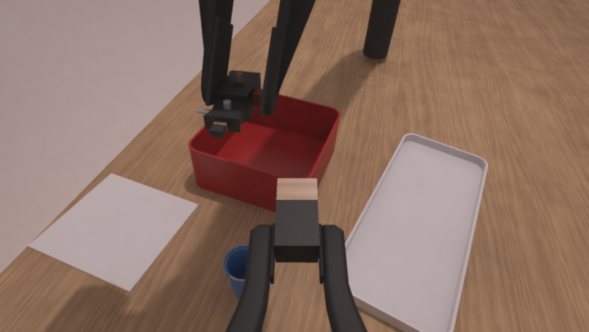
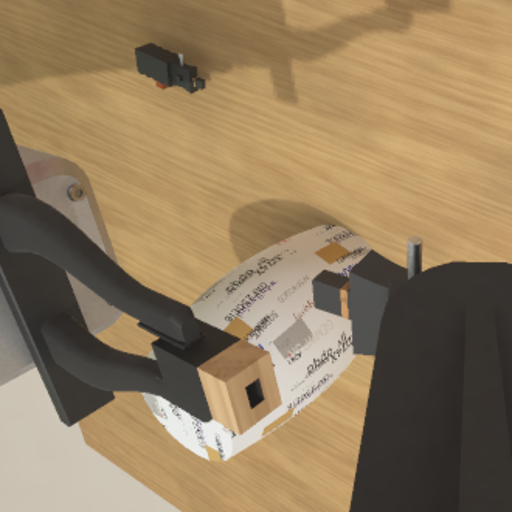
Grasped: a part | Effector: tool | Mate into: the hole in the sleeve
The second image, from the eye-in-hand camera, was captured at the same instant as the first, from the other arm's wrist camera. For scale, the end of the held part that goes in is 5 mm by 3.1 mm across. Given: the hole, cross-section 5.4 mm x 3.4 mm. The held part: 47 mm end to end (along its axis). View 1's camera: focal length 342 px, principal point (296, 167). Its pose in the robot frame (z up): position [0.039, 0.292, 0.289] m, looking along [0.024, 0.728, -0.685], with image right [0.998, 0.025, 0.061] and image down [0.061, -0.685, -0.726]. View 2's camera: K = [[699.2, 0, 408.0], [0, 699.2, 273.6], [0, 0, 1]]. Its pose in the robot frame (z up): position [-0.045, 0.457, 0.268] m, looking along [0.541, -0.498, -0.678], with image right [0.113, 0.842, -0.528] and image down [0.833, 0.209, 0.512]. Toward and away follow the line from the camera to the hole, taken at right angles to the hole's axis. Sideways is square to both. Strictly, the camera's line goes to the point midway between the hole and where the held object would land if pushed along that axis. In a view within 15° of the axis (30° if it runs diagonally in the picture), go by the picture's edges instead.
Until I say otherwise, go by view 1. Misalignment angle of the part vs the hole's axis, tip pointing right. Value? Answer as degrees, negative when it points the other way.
-10
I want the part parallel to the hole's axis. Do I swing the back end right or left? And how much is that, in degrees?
left, 10°
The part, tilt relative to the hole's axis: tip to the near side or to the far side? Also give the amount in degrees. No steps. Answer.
near side, 10°
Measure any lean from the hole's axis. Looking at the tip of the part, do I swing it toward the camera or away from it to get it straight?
Away
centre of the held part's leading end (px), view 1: (215, 134)
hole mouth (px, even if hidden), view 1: (297, 188)
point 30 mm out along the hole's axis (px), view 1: (297, 127)
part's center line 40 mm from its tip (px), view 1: (243, 88)
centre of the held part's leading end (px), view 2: (318, 288)
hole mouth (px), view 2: (255, 393)
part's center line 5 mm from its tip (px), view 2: (347, 297)
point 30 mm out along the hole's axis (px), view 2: (372, 455)
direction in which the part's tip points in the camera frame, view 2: [-0.89, -0.27, 0.38]
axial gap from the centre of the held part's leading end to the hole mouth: 25.1 mm
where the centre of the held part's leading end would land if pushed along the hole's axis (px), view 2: (213, 250)
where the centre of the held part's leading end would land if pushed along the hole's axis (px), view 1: (204, 186)
